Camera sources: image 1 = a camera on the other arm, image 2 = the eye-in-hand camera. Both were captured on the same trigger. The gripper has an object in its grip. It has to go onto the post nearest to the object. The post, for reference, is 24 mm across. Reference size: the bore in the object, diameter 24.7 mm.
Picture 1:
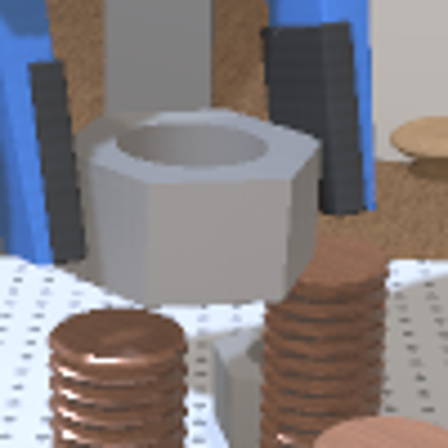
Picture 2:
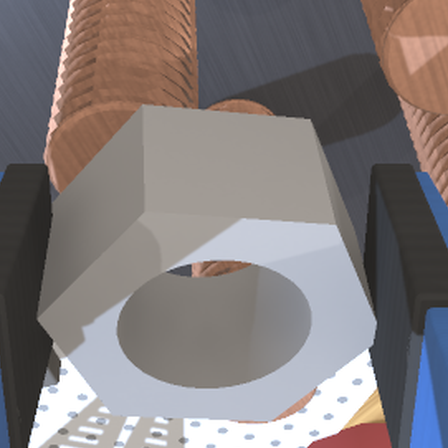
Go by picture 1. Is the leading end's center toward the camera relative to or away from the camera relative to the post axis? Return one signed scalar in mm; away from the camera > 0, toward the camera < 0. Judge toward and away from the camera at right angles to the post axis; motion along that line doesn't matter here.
3.9
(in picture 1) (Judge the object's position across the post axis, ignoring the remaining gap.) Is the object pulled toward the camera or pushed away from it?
pushed
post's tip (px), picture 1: (117, 332)
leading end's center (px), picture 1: (186, 262)
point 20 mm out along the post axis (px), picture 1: (115, 219)
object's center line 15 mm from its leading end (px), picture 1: (190, 176)
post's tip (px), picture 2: (122, 167)
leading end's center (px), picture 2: (204, 217)
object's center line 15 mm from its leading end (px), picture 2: (211, 296)
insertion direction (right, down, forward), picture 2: [-0.03, -0.63, 0.78]
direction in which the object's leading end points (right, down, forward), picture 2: [-0.07, -0.64, 0.76]
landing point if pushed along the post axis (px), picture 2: (202, 168)
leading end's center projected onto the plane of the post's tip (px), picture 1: (185, 322)
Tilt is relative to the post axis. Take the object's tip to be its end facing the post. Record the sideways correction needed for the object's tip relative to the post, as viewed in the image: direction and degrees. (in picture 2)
Right, 2°
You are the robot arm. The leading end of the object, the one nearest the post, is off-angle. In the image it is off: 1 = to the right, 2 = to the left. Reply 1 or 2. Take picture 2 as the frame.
2
